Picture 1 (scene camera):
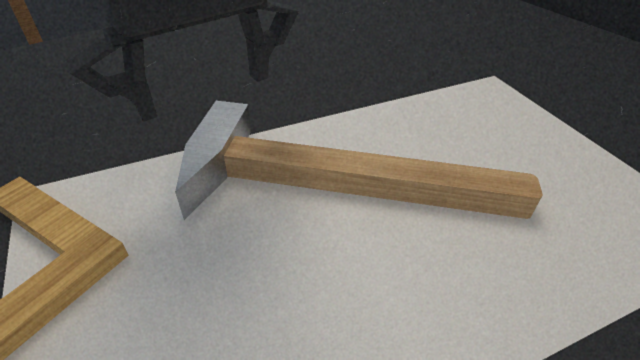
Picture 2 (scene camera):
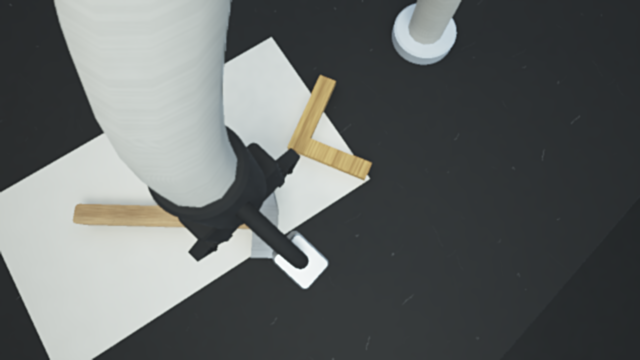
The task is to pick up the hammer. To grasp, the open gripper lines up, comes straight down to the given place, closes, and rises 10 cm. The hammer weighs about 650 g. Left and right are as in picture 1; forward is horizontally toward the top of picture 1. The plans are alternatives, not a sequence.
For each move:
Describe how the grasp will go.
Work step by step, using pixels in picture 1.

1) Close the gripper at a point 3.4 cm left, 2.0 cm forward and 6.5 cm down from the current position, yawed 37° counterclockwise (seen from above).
Open fingertips: [160, 178] and [204, 124]
Their height above the table: 0.5 cm
Way in: clear.
Between the pads: nothing. They close 0.7 cm to the side of it.
Answer: The fingers miss it, and close on air.

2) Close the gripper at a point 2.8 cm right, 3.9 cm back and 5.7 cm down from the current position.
Open fingertips: [200, 215] and [290, 171]
Their height above the table: 1.4 cm
Way in: a finger hits the hammer at [296, 155].
Answer: A finger hits the hammer on the way in.
